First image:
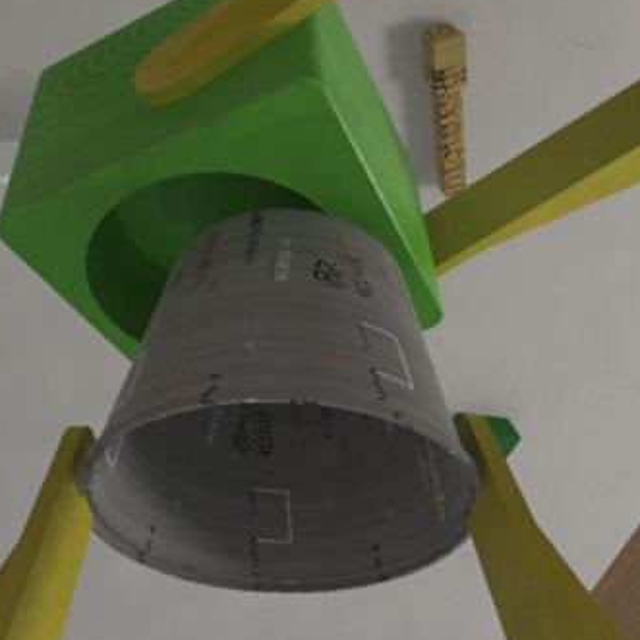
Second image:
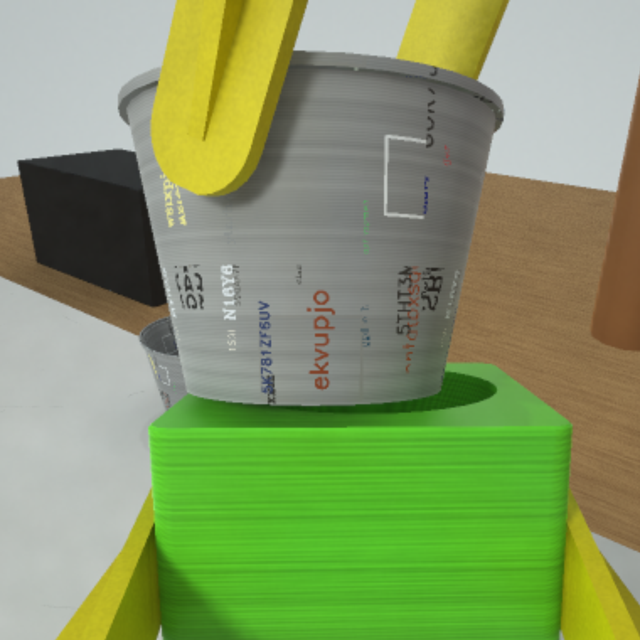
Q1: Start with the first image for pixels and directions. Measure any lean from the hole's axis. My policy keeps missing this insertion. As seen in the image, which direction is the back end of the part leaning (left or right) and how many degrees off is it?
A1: Left, 3 degrees

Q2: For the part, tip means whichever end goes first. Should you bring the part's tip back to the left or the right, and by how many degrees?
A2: The left, 3°

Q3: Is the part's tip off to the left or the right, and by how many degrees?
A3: The right, 3°

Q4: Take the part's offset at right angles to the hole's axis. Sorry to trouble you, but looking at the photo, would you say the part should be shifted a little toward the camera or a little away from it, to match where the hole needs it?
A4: toward

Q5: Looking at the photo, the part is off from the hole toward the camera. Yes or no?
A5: No

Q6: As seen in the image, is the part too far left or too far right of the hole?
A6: Too far right

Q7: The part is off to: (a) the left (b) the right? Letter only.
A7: b

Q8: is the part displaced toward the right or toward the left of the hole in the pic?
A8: toward the right
